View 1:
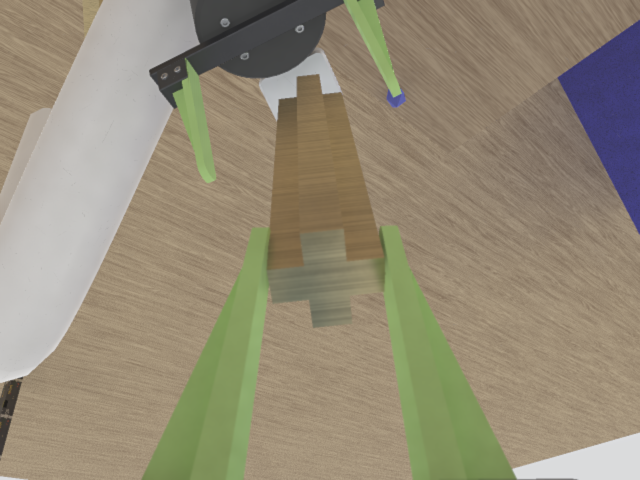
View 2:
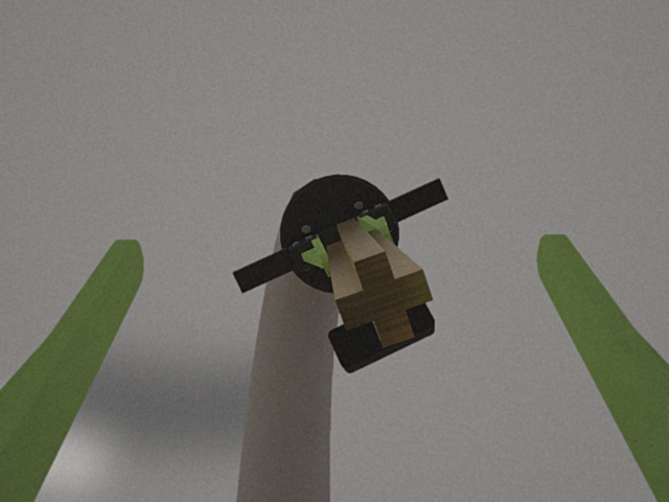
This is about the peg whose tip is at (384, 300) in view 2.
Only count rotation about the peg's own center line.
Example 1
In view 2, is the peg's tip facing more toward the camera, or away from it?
Toward
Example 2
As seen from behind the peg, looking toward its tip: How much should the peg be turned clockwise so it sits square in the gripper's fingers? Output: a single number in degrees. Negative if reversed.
+4.9
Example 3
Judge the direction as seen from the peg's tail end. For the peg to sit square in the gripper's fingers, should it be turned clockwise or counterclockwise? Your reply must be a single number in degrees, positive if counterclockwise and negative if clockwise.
-4.9
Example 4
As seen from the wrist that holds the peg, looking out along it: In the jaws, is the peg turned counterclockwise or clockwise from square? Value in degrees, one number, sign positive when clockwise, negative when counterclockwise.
-4.9
